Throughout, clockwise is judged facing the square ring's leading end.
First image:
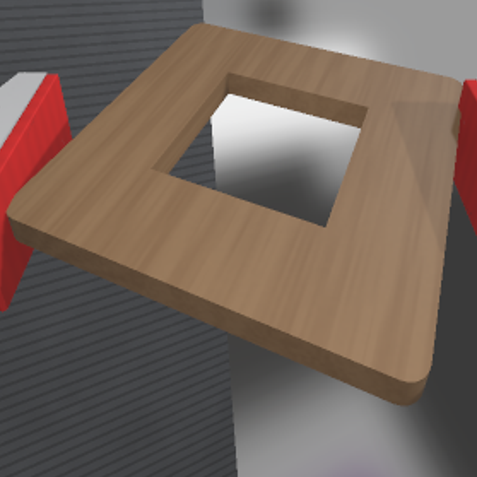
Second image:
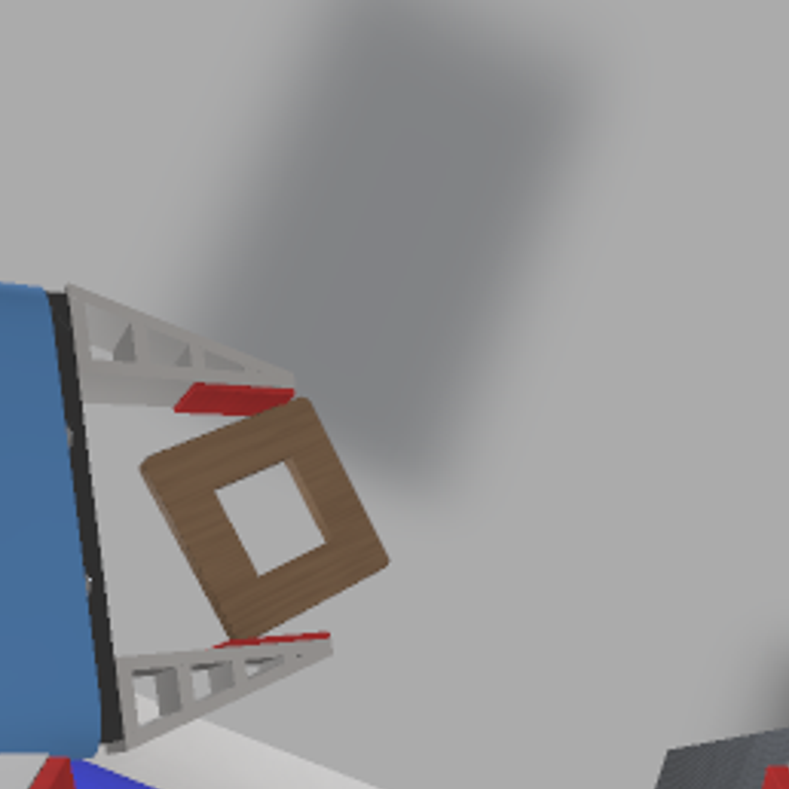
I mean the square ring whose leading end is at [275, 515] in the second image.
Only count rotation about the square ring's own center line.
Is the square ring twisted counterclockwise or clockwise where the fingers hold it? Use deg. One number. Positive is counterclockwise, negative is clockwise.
+22
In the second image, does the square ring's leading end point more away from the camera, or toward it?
Toward
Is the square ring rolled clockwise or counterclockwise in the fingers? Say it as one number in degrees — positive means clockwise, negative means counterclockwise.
-22
